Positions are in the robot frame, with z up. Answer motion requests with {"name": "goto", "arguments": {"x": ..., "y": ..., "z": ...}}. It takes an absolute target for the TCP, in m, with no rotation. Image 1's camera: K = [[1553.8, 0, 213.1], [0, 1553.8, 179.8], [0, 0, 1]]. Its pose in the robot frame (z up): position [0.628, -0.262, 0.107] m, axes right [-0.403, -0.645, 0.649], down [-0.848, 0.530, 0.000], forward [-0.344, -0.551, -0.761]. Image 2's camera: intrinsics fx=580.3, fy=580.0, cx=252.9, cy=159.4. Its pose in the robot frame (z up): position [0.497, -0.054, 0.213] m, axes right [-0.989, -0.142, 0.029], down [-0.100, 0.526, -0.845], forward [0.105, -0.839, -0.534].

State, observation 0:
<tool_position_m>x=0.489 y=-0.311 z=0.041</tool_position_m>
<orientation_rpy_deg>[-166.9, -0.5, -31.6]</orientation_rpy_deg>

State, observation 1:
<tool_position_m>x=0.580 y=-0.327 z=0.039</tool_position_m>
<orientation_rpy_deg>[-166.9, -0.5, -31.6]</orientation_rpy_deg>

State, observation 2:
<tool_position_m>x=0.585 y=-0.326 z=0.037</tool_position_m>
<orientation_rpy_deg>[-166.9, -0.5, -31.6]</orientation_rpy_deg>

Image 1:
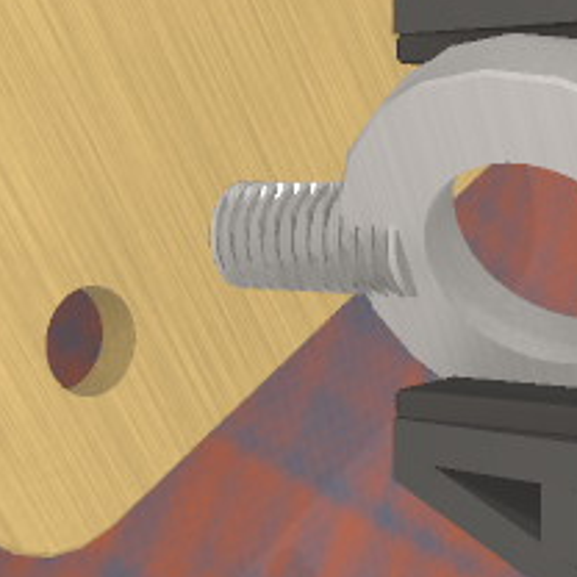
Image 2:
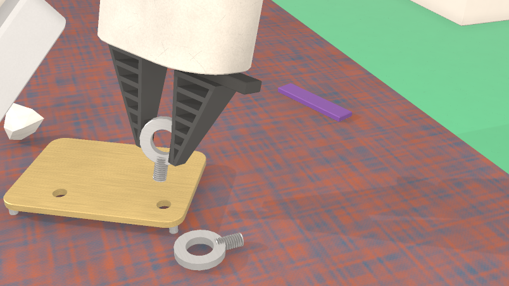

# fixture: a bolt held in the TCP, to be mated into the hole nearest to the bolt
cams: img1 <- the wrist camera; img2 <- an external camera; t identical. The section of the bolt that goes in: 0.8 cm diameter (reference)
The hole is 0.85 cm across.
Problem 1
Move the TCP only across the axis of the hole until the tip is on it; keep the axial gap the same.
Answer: {"name": "goto", "arguments": {"x": 0.581, "y": -0.317, "z": 0.037}}

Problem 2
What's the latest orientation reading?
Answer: [-166.9, -0.5, -31.6]

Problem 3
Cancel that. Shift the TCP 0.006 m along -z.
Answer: {"name": "goto", "arguments": {"x": 0.585, "y": -0.326, "z": 0.031}}
